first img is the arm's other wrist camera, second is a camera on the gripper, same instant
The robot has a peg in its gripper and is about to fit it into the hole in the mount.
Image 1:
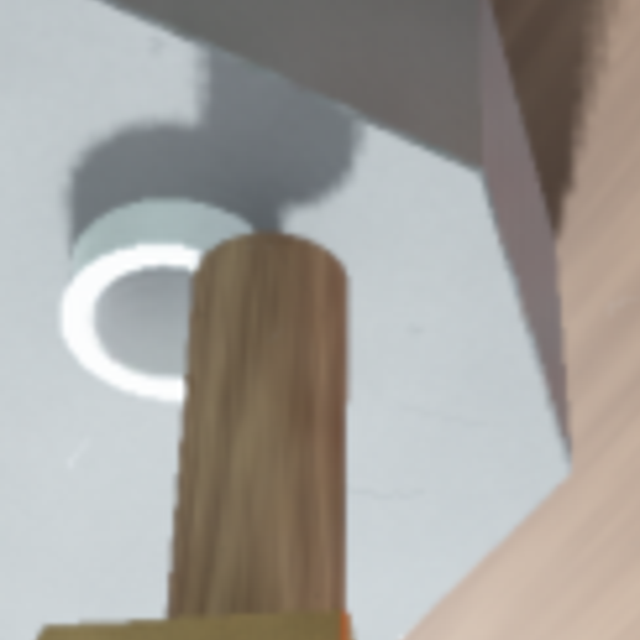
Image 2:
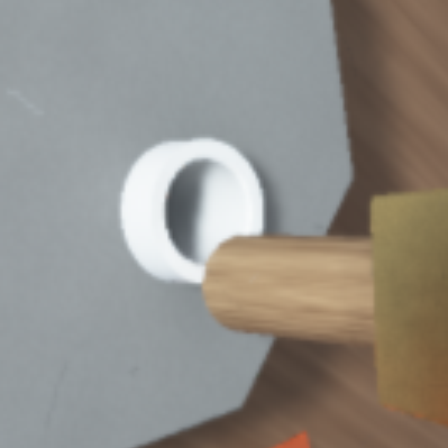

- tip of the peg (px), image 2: (243, 282)
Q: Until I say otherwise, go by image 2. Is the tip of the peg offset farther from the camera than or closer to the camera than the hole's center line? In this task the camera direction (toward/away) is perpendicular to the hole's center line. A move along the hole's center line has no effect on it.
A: farther
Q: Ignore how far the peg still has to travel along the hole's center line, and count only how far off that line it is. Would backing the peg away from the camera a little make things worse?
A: Yes
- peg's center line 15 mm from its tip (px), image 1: (262, 461)
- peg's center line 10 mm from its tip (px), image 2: (301, 287)
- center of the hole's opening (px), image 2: (209, 212)
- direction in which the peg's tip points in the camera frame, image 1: [0.04, -0.76, 0.65]
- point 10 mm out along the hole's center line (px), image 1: (156, 430)
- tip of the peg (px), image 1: (270, 284)
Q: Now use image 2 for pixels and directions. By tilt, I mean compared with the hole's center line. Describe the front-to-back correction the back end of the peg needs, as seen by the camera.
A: Leaning away from the camera
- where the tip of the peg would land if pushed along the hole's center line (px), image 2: (240, 282)
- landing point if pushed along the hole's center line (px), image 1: (271, 278)
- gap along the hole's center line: 0.6 mm
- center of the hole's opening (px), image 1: (169, 325)
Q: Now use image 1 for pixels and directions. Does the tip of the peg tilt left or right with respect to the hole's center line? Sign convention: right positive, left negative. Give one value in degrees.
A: -1
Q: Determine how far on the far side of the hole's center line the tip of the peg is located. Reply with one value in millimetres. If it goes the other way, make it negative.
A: -5.6
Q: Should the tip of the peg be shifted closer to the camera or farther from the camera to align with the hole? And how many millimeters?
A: 5.6 mm farther
